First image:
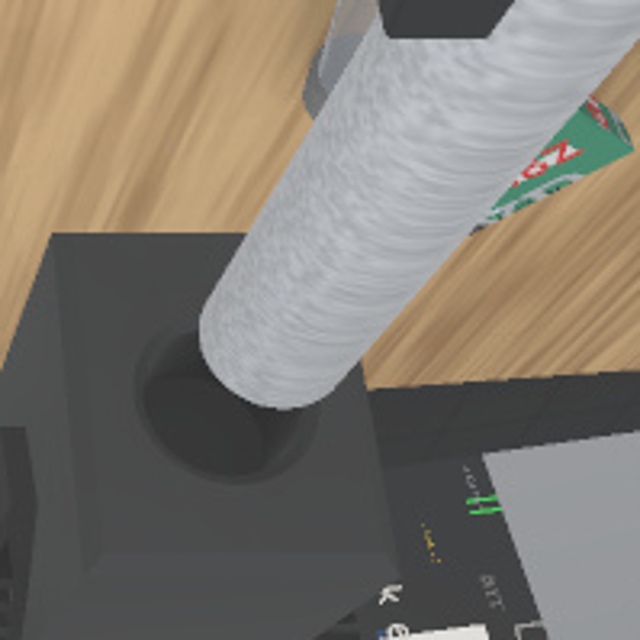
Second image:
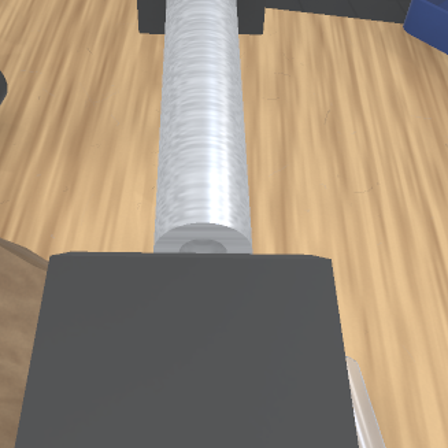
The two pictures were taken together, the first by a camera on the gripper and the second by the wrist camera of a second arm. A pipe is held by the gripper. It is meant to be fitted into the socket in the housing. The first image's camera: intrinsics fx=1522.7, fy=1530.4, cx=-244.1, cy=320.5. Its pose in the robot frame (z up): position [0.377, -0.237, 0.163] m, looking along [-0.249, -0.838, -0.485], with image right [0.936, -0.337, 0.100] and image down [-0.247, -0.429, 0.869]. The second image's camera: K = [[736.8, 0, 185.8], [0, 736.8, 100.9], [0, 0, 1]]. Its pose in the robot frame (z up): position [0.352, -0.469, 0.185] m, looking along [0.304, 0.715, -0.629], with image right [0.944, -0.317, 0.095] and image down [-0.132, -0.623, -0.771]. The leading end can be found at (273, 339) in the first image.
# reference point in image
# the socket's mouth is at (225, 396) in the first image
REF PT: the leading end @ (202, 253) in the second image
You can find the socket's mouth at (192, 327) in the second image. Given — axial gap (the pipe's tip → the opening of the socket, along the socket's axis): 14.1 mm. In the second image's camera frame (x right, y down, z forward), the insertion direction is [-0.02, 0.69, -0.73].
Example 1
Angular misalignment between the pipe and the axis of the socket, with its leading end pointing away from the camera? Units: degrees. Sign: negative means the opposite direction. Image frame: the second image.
0

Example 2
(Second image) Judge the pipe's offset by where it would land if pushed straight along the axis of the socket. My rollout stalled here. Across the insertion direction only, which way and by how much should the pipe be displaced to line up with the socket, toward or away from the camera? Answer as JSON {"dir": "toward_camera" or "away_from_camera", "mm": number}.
{"dir": "toward_camera", "mm": 1.0}
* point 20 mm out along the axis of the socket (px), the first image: (278, 325)
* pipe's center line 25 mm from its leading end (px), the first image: (351, 231)
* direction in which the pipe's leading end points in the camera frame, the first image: [0.01, 0.42, 0.91]
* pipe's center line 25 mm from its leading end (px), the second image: (202, 143)
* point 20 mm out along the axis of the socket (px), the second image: (194, 220)
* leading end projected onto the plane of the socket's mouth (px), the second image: (202, 330)
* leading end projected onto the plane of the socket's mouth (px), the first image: (237, 388)
